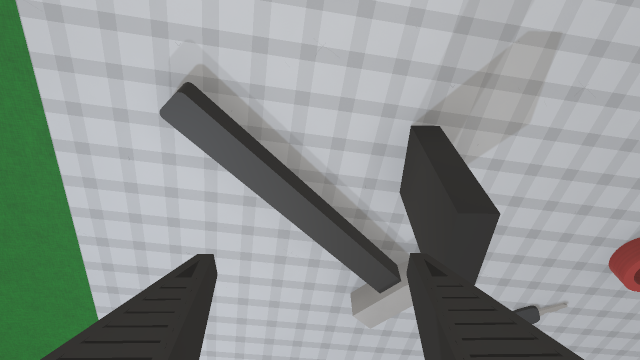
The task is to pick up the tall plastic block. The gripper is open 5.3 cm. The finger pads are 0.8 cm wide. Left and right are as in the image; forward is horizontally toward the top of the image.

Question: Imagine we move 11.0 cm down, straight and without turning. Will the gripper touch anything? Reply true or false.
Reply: false

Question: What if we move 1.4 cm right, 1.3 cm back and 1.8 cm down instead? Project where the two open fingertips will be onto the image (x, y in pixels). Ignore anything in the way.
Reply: (275, 252) and (432, 251)
